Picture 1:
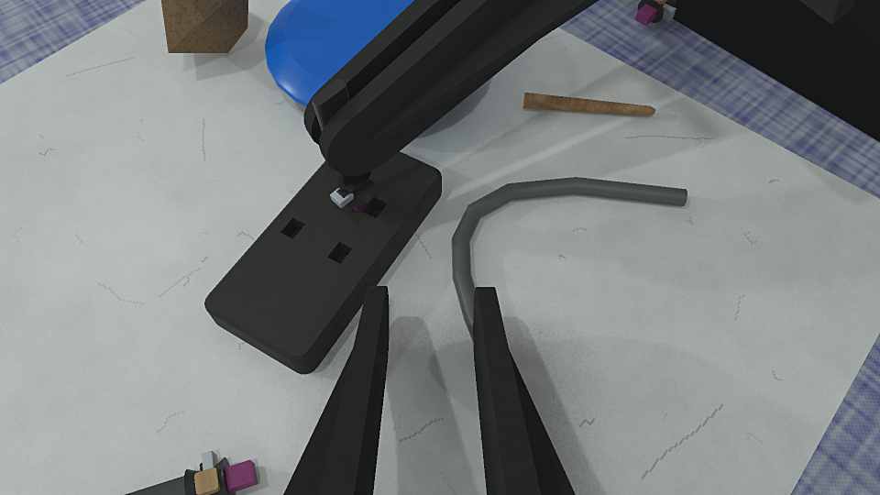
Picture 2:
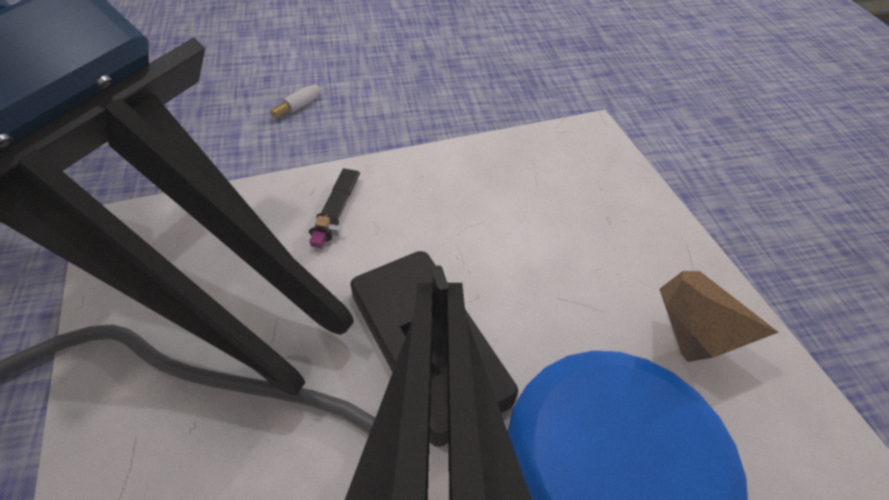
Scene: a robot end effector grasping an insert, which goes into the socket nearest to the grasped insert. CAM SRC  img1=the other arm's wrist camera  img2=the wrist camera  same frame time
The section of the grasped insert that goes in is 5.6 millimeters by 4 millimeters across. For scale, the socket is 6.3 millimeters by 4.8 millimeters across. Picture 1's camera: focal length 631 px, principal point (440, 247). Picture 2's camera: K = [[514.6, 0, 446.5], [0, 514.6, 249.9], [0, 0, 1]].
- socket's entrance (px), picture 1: (375, 207)
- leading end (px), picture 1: (361, 204)
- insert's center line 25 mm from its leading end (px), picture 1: (347, 156)
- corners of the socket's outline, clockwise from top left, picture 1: (374, 197), (387, 203), (376, 217), (363, 211)
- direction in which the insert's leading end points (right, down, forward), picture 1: [0.05, 0.48, 0.87]
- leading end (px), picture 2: (439, 360)
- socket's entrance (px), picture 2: (431, 369)
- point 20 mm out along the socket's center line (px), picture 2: (432, 344)
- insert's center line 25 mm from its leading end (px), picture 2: (439, 323)
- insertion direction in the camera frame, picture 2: [-0.04, 0.62, 0.78]
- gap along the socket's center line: 1 mm
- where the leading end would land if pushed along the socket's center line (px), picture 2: (439, 361)
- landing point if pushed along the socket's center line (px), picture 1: (361, 205)

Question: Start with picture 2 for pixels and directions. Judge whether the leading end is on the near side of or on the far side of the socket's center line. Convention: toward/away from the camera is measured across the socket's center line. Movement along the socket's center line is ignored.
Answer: far side

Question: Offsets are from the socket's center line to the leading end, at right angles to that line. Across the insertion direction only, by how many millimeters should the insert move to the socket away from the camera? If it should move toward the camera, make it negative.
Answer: -3 mm

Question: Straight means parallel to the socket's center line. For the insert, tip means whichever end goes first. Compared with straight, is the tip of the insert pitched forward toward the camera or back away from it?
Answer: The tip is pitched forward toward the camera.

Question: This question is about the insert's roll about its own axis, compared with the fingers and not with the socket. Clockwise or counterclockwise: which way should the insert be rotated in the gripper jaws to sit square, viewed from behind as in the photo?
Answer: Clockwise

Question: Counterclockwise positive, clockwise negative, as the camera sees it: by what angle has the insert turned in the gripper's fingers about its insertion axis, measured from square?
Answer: 14.7°

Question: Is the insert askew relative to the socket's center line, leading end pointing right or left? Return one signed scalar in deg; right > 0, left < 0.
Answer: 1.3

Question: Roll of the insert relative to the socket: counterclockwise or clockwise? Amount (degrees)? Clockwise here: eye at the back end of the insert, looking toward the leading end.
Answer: 14.6° clockwise

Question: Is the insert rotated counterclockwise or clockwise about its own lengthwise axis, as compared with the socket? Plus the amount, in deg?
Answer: 14.6° clockwise

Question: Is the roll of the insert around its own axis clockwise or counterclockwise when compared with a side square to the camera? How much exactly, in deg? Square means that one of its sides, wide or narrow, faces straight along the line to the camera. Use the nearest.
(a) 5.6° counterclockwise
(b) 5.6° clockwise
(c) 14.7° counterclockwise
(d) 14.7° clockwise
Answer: c

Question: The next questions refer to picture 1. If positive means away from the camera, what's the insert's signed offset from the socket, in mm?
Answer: +2 mm

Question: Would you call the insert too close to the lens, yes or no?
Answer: No
